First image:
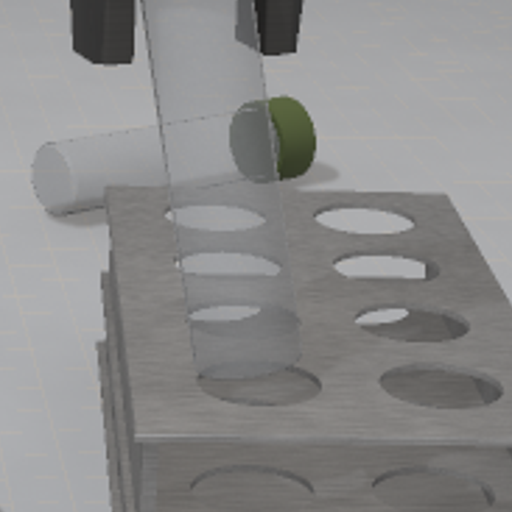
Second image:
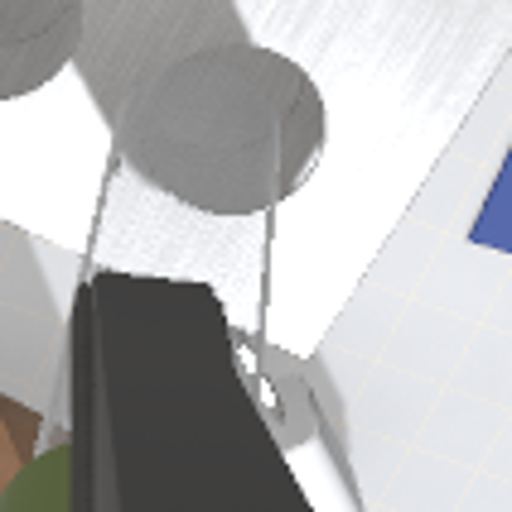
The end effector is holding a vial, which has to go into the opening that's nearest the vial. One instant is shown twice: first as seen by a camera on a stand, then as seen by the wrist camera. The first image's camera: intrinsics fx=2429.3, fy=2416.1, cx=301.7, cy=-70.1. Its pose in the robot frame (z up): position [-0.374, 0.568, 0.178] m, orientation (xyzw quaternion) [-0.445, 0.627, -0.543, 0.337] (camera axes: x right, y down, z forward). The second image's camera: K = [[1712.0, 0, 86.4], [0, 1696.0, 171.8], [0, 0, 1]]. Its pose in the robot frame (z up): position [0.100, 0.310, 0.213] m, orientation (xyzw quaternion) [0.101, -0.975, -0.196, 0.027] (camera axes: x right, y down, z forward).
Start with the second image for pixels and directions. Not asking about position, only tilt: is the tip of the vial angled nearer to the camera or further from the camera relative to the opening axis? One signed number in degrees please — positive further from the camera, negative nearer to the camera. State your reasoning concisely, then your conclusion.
Tip at [198, 132]
30 mm back along its center line: [179, 252]
If it were straight, that would be at [216, 223]
The difference has a component of 22.1 px further from the camera
At about 7.45 px/mm, that's 22.1 / 7.45 = 3.0 mm
Its back end leans asin(3.0 / 30) = 6° that way, so its tip points nearer to the camera
=> -6
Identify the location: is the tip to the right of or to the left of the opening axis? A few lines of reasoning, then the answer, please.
Tip at [198, 132], opening at [233, 131]
Gap along the axis ≈ 2.2 mm
Pushed straight in, it lands at [197, 127]
Its miss has a component of 34.9 px to the left
Scale that way ≈ 7.31 px/mm
Offset = 34.9 / 7.31 = 4.8 mm
=> Left
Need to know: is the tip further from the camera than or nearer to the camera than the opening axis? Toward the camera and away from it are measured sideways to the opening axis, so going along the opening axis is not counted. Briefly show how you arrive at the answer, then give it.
The second image: tip at [198, 132], opening at [233, 131]
The first image: tip at [249, 364], opening at [259, 382]
Let g be the gap along the axis, d the offset away from the second image's camera, and s the offset to the right in the second image
s ≈ -4.8 mm
In the second image it looks -1.0 mm out along the axis: 0.38 g + 0.93 d + 0.02 s = -1.0
In the first image it looks 3.7 mm out along the axis: 0.93 g - 0.27 d - 0.24 s = 3.7
Solving: g = 2.2 mm, d = -1.9 mm
=> Nearer
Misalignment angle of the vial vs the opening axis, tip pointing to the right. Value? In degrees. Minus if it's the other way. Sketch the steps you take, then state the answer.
Tip at [198, 132]
30 mm back along its center line: [179, 252]
If it were straight, that would be at [216, 223]
The difference has a component of 42.7 px to the left
At about 8.32 px/mm, that's 42.7 / 8.32 = 5.1 mm
Its back end leans asin(5.1 / 30) = 10° that way, so its tip points to the right
=> 10
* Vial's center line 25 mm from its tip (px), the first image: [232, 247]
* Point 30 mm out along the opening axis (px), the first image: [267, 242]
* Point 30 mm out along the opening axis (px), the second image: [256, 221]
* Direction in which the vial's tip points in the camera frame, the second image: [0.13, -0.51, 0.85]
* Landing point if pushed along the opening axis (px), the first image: [248, 374]
